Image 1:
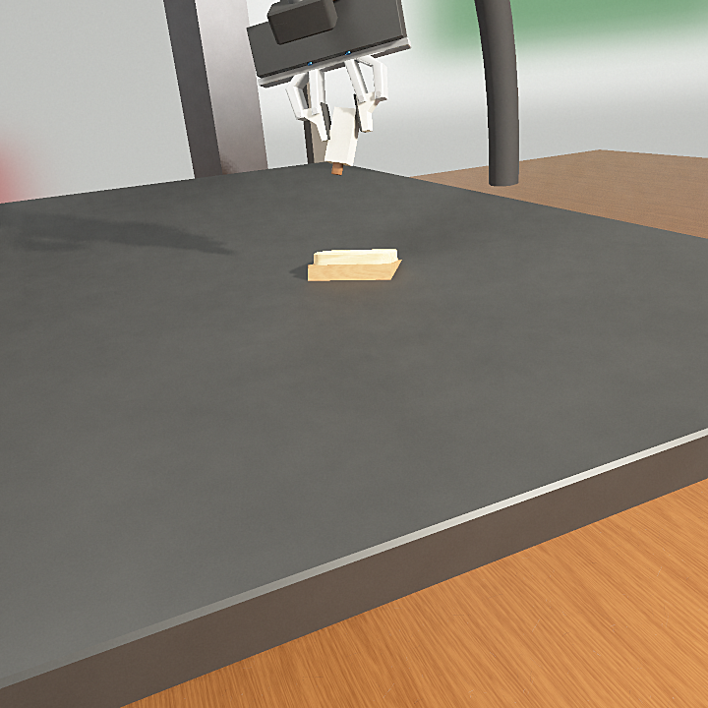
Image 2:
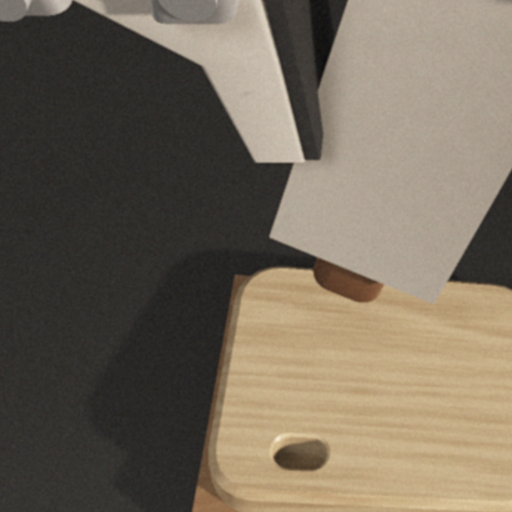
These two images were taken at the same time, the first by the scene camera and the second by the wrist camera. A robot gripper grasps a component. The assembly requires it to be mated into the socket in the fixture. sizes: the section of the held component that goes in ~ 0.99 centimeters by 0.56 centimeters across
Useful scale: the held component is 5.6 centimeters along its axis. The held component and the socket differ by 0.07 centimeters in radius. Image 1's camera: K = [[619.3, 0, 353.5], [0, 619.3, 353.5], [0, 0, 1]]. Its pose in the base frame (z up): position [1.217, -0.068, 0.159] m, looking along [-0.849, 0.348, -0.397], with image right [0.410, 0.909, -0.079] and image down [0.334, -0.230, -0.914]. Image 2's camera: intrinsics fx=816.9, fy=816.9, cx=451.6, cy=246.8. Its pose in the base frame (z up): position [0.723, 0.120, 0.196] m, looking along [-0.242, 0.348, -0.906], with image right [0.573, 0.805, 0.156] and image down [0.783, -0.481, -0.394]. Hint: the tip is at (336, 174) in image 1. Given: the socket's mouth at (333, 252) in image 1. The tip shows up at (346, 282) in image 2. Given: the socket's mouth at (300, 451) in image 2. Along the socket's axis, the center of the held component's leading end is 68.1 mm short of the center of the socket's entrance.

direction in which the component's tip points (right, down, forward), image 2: [-0.36, 0.62, 0.70]
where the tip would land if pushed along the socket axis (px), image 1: (339, 252)
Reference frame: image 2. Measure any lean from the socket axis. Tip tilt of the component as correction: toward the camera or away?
As correction, the tip should be tilted 5.3° away from the camera.
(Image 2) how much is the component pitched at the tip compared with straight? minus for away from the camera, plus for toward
+5.3°
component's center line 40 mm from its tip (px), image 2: (446, 57)
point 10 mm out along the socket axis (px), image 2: (300, 432)
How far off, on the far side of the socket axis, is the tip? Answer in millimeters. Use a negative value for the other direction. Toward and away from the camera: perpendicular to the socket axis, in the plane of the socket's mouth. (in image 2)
-1.9
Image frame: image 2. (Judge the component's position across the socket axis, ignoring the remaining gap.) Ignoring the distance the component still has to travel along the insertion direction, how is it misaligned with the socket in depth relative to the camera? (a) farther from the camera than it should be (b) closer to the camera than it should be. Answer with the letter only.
b
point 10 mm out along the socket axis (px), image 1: (333, 241)
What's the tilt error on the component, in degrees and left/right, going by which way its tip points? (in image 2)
12.0° left
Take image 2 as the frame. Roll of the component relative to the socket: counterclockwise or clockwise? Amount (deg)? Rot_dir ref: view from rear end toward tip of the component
clockwise, 13.6°
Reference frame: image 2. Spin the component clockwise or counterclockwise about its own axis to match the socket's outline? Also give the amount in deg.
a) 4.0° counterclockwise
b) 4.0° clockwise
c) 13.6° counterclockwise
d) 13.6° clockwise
c
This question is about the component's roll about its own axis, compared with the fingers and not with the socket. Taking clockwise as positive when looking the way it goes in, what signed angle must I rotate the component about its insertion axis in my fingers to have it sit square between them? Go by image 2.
-11.7°
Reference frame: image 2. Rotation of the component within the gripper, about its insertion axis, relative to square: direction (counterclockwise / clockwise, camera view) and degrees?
clockwise, 11.7°
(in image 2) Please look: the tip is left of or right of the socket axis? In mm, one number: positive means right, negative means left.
5.8
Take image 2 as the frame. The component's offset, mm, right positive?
5.8 mm
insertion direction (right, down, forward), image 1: [0.03, 0.98, 0.20]
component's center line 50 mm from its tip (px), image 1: (347, 116)
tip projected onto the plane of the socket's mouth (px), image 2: (328, 461)
